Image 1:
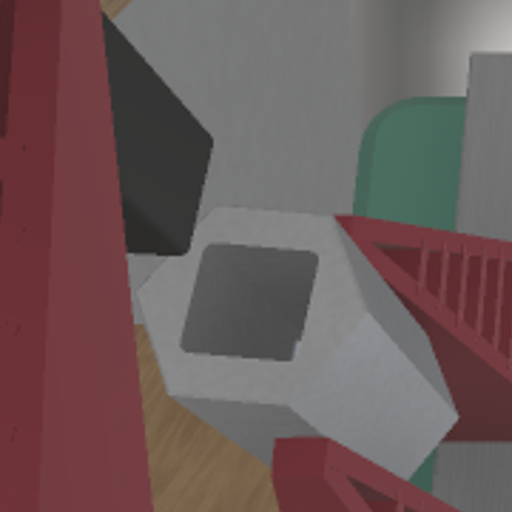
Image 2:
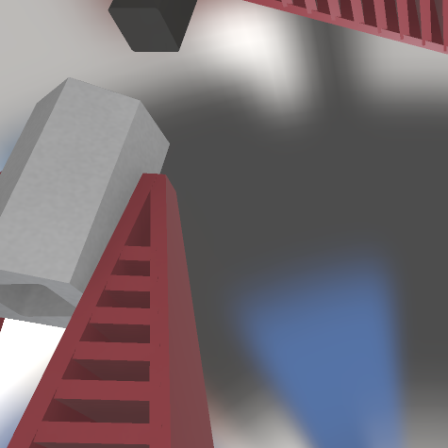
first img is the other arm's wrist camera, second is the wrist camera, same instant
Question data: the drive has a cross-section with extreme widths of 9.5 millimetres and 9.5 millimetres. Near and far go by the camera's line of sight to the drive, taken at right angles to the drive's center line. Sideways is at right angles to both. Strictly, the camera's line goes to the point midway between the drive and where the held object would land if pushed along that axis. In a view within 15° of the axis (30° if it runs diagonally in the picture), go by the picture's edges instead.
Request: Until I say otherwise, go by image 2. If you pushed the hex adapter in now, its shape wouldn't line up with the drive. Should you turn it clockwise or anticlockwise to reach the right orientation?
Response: Turn it clockwise.
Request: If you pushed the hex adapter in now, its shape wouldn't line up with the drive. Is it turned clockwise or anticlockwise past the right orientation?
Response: It's turned anticlockwise past it.
